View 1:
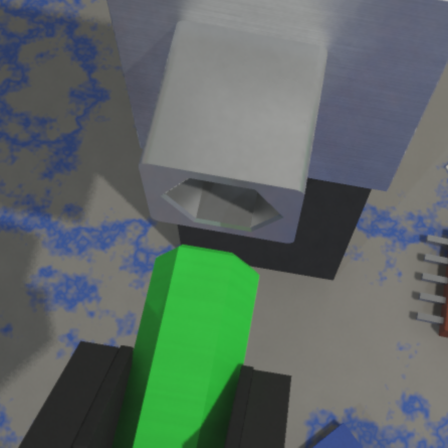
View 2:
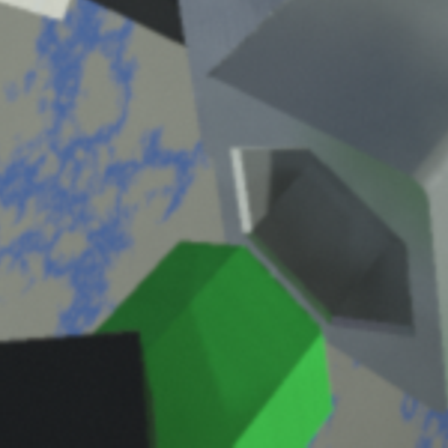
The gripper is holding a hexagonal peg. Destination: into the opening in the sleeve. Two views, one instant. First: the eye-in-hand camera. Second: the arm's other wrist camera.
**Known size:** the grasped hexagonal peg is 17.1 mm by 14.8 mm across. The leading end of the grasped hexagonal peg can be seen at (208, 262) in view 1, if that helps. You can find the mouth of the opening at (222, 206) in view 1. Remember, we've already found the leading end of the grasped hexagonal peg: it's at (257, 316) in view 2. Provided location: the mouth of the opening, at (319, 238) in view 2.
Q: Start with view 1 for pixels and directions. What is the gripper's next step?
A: It's lined up and straight, so push it straight in.
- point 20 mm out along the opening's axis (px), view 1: (198, 320)
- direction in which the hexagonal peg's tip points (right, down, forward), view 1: [0.14, -0.91, 0.40]
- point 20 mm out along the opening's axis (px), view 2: (187, 397)
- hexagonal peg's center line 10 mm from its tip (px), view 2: (187, 401)
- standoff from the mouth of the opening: 10.4 mm
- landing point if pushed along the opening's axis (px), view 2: (322, 238)
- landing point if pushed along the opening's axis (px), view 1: (220, 205)

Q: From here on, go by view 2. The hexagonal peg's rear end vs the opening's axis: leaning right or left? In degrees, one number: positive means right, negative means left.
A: -0.1
